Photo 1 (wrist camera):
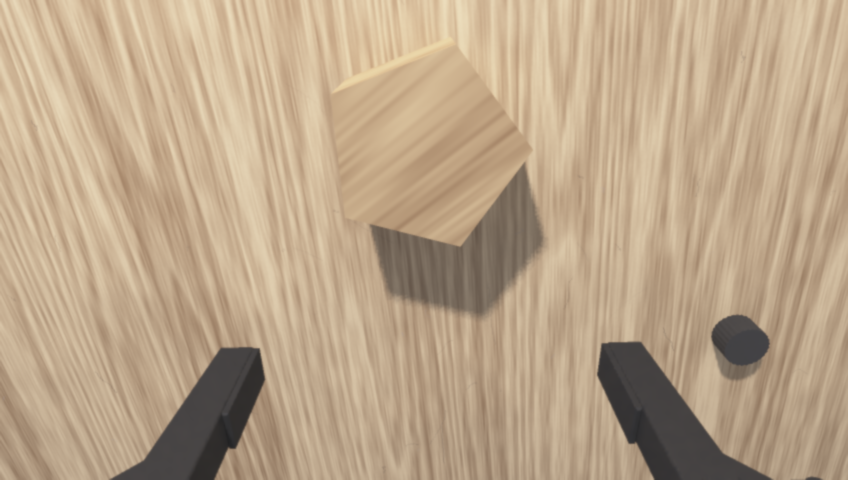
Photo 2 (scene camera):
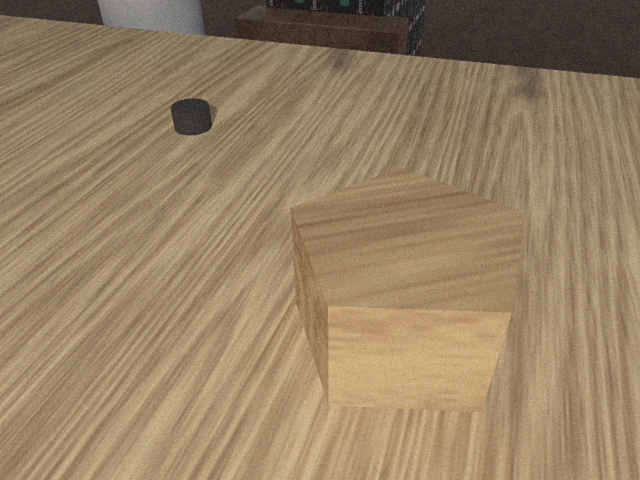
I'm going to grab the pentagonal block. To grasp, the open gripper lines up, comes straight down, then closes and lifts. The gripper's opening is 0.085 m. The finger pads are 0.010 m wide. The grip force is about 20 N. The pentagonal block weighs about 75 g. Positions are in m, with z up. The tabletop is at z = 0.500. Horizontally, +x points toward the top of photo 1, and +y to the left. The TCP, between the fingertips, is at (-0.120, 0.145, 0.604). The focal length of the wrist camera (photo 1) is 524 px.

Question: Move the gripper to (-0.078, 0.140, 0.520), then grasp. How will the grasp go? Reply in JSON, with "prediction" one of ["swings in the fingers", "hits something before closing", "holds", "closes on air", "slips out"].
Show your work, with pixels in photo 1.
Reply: Open fingertips: (326, 126) and (558, 122)
Their height above the table: 0.020 m
Way in: clear.
The fingers overlap it by 0.019 m from their tips.
Width at the pads: 0.065 m
Once gripped, the pads press on it about 20° from head-on.
Weight: about 75 g
Center of mass: (425, 140), 0.007 m horizontally from the middle of where it's gripped
The pads can hold that.
Answer: {"prediction": "holds"}

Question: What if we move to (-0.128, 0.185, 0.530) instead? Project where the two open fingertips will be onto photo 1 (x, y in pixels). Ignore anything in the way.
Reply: (216, 262) and (433, 259)

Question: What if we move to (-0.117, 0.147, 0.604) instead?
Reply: (252, 353) and (590, 348)
